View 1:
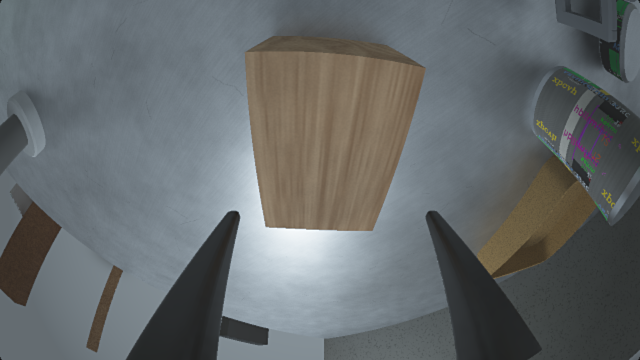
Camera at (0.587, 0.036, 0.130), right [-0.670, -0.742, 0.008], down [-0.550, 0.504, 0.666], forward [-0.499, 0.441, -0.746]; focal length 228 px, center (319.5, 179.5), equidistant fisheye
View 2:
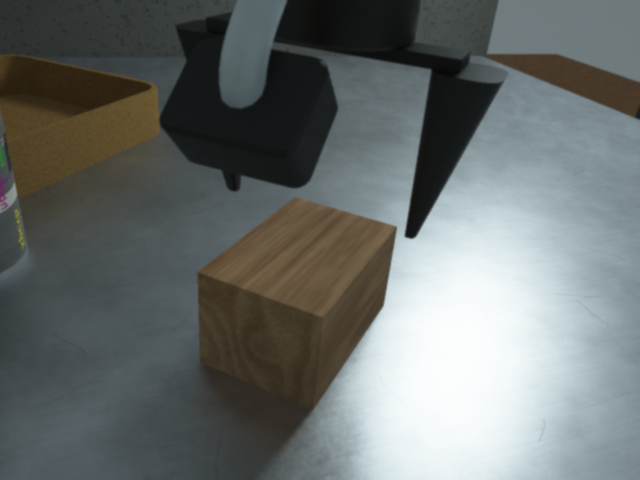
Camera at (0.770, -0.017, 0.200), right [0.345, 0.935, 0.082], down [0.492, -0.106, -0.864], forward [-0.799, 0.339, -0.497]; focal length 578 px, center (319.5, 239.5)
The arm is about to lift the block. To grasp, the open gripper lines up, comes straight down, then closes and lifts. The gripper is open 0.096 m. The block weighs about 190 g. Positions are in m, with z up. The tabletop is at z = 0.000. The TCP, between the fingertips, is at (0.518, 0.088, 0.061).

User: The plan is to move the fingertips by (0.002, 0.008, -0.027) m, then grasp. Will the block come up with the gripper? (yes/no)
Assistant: yes

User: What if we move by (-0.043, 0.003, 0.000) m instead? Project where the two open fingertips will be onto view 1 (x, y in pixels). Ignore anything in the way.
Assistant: (297, 250) and (443, 244)

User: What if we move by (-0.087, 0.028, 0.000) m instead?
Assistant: (317, 282) and (430, 274)
